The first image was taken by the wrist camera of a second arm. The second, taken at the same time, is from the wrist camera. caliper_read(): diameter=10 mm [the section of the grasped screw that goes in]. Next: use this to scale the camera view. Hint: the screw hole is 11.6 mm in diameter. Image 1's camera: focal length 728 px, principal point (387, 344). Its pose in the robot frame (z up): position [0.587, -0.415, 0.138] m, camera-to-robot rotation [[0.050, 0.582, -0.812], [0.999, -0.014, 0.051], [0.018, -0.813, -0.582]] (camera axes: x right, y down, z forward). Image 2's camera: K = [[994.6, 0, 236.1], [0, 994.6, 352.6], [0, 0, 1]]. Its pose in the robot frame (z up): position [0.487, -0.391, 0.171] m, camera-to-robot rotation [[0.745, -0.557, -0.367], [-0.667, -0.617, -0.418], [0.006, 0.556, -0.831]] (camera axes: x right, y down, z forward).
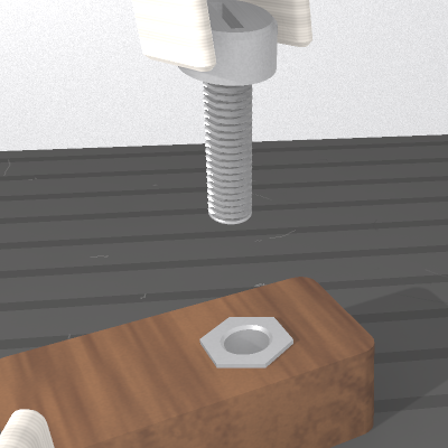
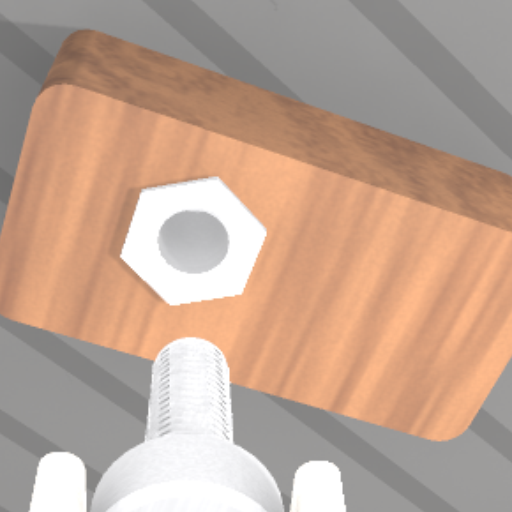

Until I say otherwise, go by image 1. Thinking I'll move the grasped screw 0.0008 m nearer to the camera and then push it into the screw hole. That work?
Not yet. That move goes the wrong way. Swing the grasped screw's back end 5° to the left and 8° further from the camera, pivoting on its tip. Move the grasped screw 0.0008 m further from the camera. Then guide it straight in.
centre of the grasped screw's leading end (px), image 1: (230, 213)
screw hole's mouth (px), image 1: (246, 339)
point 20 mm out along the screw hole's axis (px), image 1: (238, 271)
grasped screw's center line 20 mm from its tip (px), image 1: (228, 131)
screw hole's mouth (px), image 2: (193, 245)
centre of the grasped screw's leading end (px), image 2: (190, 370)
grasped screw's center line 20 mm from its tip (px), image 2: (189, 446)
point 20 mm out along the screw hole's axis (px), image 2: (188, 310)
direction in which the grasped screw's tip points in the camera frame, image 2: [-0.03, -0.41, 0.91]
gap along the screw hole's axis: 0.0357 m
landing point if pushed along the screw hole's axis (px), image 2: (198, 242)
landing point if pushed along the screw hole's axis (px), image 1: (245, 341)
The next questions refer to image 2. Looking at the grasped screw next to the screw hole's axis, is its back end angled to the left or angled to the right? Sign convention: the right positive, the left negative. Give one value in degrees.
+1
